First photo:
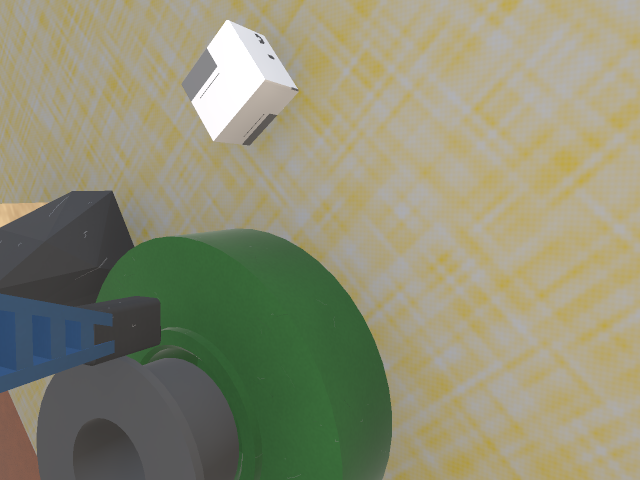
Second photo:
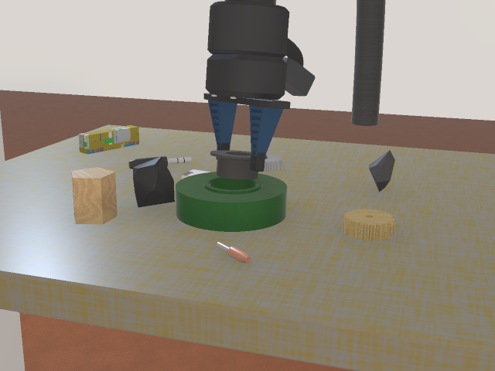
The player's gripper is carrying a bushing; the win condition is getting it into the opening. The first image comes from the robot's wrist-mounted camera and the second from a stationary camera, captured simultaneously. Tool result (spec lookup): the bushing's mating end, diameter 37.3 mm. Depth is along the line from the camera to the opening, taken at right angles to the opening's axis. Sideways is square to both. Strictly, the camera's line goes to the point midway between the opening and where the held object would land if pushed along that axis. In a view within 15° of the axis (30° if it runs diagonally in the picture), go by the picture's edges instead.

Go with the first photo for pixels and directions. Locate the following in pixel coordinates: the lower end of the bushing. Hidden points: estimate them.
[179, 432]
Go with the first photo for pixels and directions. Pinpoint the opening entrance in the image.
[182, 425]
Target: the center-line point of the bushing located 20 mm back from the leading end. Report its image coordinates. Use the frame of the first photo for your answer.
[107, 473]
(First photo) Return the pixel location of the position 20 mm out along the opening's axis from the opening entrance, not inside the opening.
[110, 465]
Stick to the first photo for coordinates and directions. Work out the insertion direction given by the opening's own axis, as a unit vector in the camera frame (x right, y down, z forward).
[0.55, -0.10, 0.83]
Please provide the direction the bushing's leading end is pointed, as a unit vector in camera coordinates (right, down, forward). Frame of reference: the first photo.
[0.46, -0.03, 0.89]
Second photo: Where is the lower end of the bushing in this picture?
[237, 176]
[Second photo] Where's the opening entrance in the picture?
[233, 182]
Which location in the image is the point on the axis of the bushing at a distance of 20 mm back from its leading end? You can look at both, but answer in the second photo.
[238, 153]
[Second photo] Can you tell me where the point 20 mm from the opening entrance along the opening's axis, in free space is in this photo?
[233, 161]
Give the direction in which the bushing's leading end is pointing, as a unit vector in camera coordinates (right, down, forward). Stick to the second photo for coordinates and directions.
[-0.07, 0.98, 0.16]
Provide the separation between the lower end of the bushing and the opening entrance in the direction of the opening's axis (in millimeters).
5 mm
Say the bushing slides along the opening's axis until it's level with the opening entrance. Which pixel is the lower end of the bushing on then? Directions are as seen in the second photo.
[237, 181]
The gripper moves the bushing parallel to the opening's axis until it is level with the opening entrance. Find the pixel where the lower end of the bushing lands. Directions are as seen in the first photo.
[194, 422]
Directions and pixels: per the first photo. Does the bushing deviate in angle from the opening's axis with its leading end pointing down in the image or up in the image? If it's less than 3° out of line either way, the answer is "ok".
ok
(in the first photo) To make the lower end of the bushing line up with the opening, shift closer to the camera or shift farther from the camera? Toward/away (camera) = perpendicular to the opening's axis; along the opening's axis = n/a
farther
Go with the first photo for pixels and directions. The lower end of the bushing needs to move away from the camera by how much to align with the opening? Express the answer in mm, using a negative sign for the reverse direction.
6
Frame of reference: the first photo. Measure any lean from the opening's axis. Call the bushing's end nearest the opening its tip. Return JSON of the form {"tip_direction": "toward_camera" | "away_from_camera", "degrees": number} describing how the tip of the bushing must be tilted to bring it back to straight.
{"tip_direction": "toward_camera", "degrees": 8}
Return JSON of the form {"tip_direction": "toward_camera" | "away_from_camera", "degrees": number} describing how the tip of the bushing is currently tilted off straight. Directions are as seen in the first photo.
{"tip_direction": "away_from_camera", "degrees": 8}
